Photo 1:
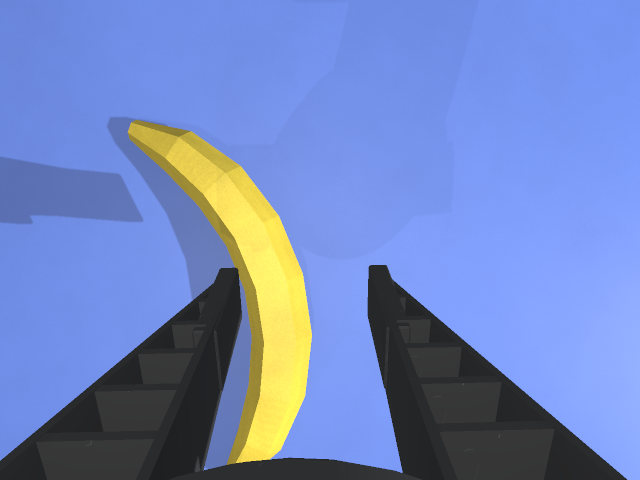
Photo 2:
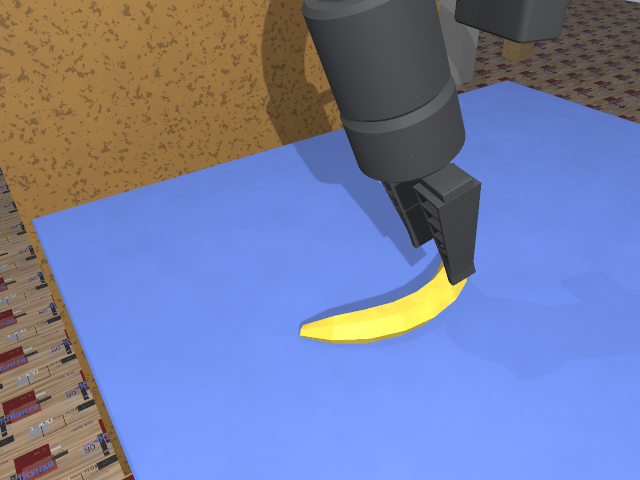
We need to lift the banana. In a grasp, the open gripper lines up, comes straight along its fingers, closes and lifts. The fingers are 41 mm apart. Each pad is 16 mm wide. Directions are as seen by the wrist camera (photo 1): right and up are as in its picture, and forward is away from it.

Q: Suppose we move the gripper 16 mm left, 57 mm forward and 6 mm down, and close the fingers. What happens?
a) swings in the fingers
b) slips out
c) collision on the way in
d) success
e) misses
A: d

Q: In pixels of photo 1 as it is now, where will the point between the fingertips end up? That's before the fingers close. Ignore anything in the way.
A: (273, 290)

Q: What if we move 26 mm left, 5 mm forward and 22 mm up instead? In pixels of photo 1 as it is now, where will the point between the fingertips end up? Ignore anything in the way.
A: (227, 225)

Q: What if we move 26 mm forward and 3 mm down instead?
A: (306, 291)

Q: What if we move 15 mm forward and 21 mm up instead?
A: (305, 226)

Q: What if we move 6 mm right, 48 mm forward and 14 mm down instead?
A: (322, 312)

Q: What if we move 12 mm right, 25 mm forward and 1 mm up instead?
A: (338, 281)

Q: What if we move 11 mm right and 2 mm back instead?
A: (337, 292)

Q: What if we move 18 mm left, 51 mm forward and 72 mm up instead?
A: (265, 112)

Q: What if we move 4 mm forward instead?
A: (304, 290)
